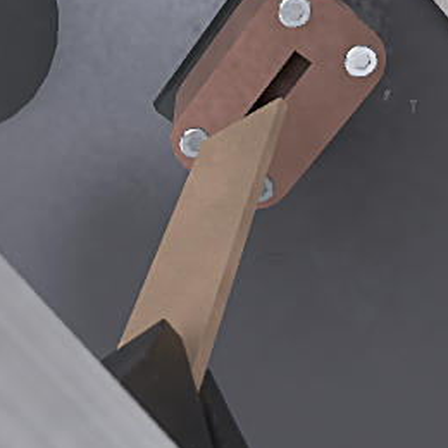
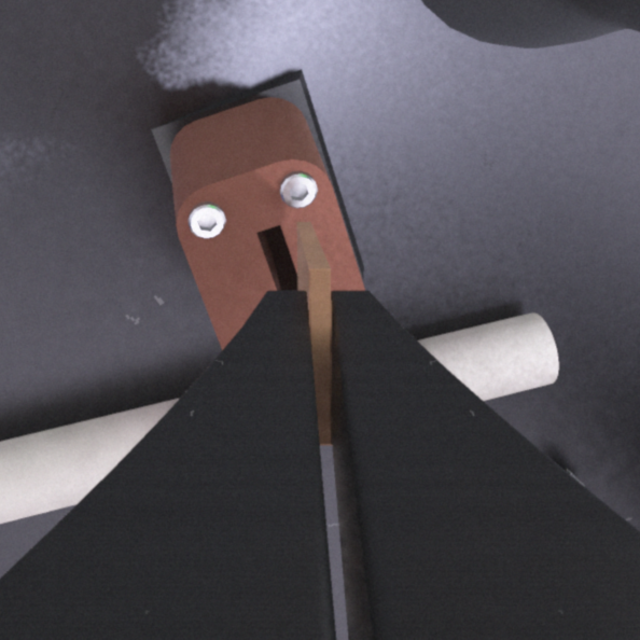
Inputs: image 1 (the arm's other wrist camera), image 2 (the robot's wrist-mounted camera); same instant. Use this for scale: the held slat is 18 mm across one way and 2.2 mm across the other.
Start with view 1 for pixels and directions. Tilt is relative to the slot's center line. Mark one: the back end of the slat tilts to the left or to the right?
left
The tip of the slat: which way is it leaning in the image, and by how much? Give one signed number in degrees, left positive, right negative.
-12°
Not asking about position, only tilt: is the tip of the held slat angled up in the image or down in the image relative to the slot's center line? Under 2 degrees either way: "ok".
Up
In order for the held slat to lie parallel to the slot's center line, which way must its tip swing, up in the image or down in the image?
Down
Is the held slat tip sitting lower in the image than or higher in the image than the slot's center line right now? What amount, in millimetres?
Lower, 2.2 mm
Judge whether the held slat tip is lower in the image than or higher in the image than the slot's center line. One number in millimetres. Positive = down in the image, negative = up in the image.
2.2
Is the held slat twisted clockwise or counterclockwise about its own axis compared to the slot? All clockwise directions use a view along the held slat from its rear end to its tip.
Clockwise
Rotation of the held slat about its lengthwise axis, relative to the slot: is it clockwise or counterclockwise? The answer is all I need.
Clockwise
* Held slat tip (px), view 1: (244, 123)
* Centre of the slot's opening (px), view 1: (270, 99)
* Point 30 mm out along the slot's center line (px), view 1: (282, 139)
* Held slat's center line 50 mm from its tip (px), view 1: (181, 295)
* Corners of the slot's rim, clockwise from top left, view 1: (294, 50), (312, 63), (247, 145), (230, 133)
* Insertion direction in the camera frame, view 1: [0.09, -0.41, 0.91]
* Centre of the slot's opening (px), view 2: (286, 279)
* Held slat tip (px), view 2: (304, 277)
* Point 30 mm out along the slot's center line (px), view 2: (309, 368)
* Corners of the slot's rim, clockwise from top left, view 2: (256, 232), (280, 224), (314, 323), (291, 331)
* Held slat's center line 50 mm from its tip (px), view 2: (313, 322)
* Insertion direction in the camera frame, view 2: [-0.09, -0.42, 0.90]
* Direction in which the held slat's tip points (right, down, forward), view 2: [0.02, -0.09, 1.00]
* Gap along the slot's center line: 11.1 mm
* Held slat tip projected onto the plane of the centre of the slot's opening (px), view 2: (296, 248)
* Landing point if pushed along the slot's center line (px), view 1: (242, 109)
